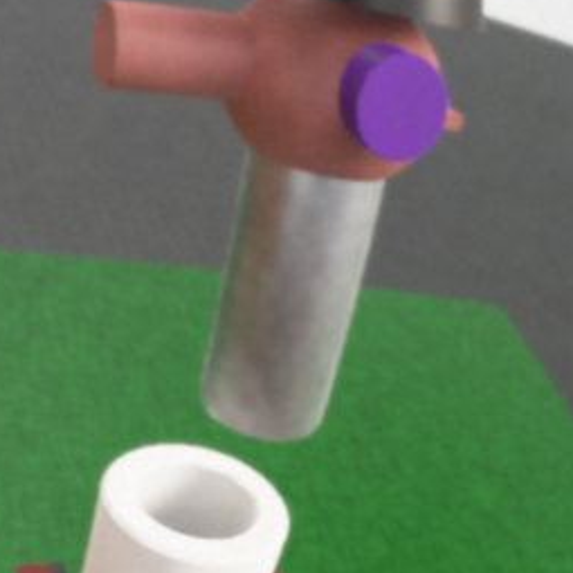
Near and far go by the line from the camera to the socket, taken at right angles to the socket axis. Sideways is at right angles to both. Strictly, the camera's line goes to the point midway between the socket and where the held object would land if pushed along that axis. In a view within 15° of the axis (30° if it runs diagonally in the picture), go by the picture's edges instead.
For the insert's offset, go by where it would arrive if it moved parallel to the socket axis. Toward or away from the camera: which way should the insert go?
Toward the camera

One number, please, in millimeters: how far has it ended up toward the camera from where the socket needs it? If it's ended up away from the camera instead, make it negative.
-2.7 mm

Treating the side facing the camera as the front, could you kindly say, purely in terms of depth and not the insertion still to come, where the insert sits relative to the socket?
Behind it

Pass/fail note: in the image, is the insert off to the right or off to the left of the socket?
Off to the right

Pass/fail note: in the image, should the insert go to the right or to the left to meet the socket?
To the left
